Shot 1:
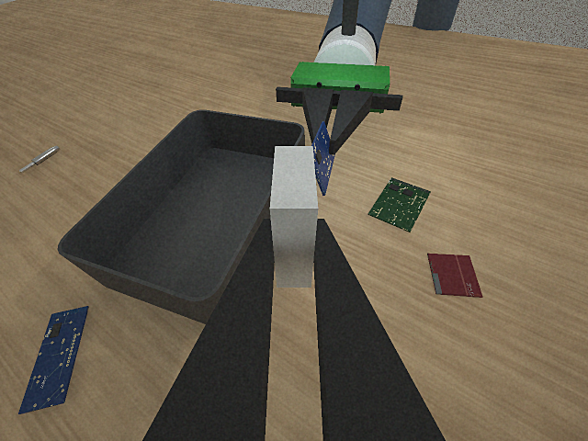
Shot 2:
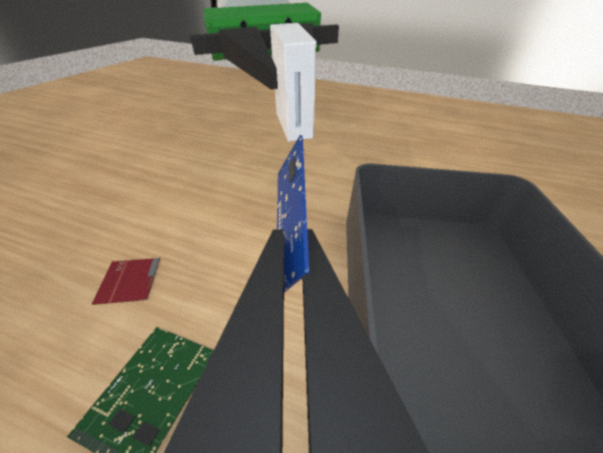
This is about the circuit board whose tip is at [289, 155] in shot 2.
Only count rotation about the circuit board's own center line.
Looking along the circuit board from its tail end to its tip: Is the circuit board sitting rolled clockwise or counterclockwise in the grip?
Clockwise
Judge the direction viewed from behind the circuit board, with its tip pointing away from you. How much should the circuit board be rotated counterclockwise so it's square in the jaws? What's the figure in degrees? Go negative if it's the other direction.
24.0
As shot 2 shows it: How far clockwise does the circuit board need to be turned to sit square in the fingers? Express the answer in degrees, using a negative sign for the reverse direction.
-24.0
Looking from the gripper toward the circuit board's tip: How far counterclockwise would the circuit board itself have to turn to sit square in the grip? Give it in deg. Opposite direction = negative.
24.0
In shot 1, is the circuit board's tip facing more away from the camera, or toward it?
Toward
